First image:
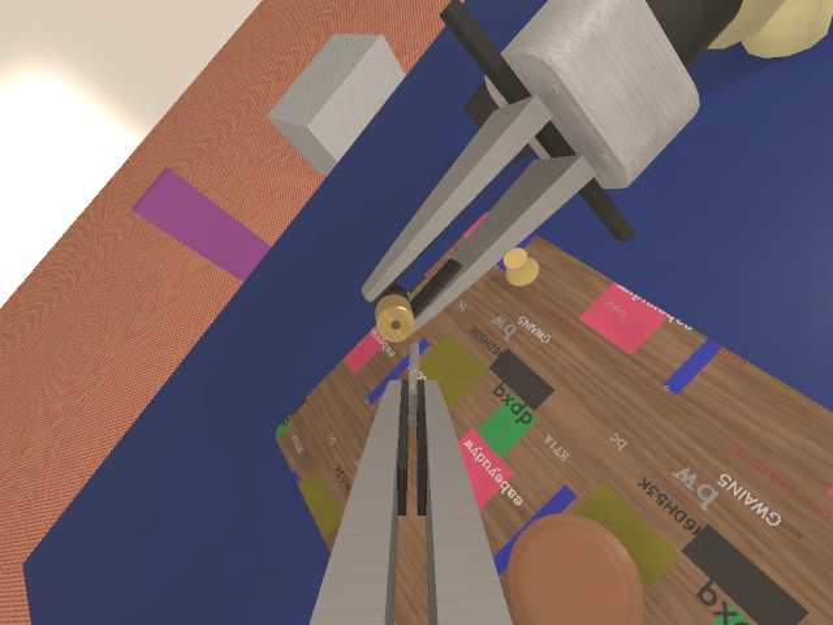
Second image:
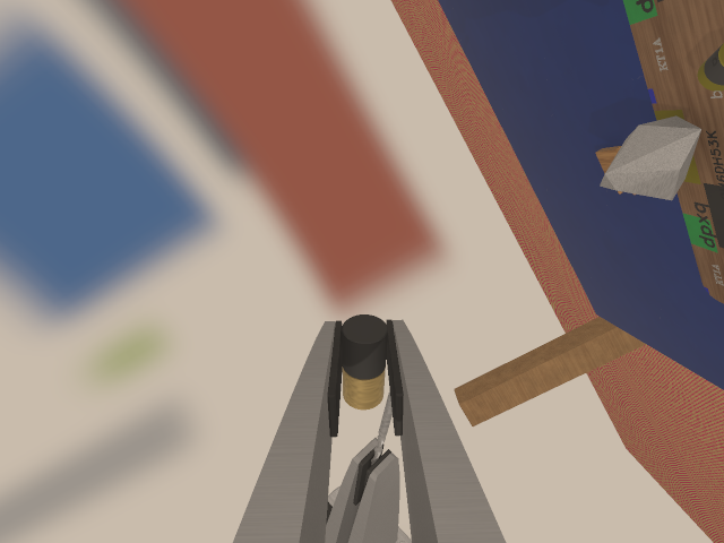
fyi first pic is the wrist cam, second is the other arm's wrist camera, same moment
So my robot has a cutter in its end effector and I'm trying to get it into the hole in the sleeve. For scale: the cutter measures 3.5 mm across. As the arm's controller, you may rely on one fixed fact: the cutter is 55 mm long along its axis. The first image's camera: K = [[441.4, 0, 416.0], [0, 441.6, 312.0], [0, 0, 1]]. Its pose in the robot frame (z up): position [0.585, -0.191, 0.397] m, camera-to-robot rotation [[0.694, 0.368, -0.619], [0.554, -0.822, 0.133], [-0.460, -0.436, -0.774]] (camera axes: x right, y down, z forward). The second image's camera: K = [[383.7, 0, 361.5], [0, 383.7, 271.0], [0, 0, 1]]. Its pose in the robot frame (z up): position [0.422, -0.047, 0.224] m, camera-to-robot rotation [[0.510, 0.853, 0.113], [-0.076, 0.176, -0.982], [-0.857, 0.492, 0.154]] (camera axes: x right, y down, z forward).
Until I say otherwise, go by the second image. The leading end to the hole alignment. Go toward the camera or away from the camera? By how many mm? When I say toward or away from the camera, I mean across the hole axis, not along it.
toward, 2.1 mm
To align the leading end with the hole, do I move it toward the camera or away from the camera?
toward
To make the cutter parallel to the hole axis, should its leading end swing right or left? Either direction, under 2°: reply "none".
left
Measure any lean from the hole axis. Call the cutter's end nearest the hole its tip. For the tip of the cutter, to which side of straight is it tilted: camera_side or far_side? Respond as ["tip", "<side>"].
["tip", "camera_side"]
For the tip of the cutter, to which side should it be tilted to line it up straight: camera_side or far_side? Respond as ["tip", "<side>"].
["tip", "far_side"]
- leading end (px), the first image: (414, 346)
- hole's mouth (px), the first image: (395, 325)
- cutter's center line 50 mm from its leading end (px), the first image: (412, 414)
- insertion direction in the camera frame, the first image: [-0.11, -0.35, 0.93]
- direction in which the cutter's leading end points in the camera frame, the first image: [0.01, -0.31, 0.95]
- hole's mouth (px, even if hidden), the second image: (363, 393)
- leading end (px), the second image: (393, 393)
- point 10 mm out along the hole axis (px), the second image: (362, 412)
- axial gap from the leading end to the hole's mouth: 1.1 mm
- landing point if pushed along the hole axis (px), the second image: (393, 391)
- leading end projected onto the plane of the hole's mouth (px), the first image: (414, 344)
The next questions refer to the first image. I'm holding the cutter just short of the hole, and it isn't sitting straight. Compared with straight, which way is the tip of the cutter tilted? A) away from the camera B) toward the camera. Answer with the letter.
A
